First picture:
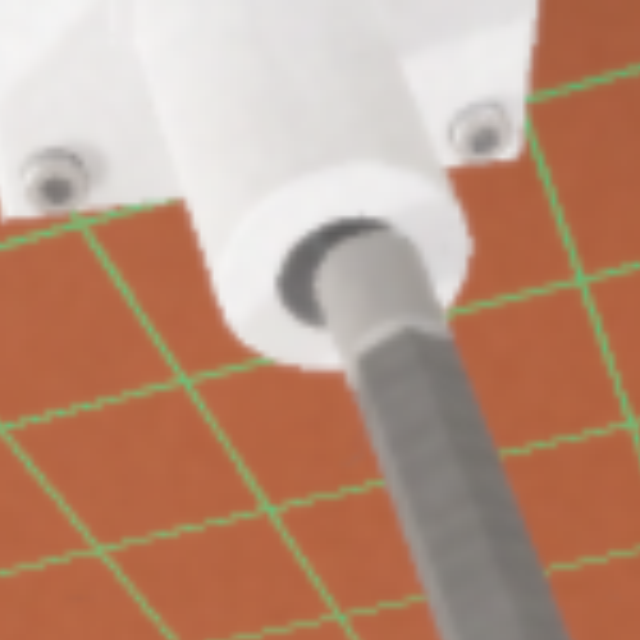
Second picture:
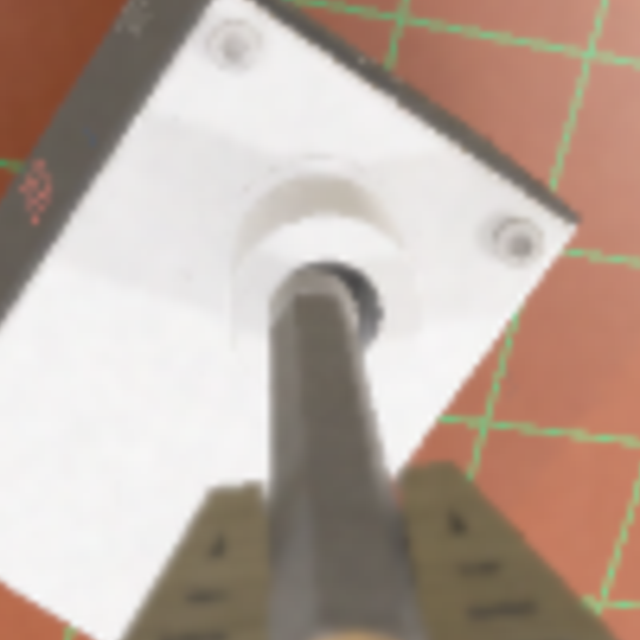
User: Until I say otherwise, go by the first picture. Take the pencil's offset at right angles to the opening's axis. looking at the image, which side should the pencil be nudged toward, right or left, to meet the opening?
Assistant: left
